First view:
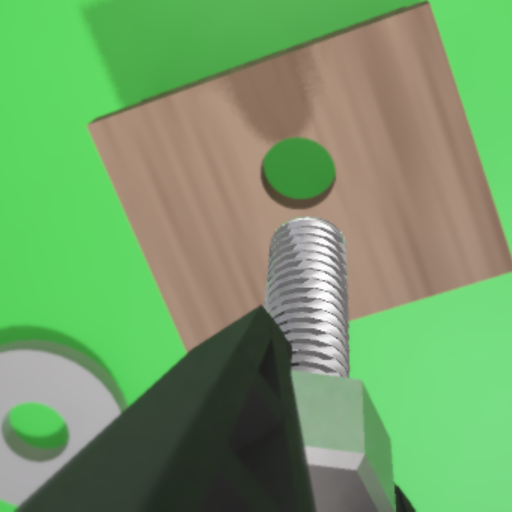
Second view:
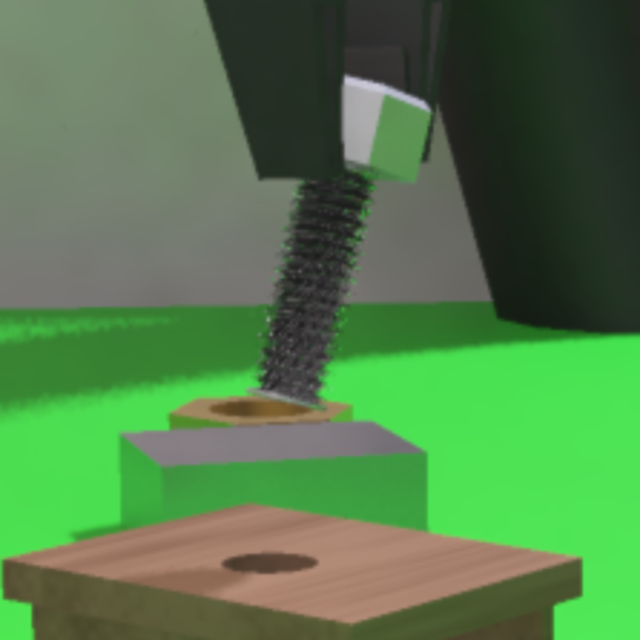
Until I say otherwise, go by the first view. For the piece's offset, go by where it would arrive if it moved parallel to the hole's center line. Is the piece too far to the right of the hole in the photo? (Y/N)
Y

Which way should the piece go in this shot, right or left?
It should go left.

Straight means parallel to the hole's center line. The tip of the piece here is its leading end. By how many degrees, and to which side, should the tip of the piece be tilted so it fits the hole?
4° to the right

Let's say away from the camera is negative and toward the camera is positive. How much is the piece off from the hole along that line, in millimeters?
-4 mm

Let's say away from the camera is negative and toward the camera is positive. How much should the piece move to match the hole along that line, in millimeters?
+4 mm

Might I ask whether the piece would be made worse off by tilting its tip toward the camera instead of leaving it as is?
Yes

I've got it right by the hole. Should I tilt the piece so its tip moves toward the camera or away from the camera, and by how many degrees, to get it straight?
Tip away from the camera, 16°
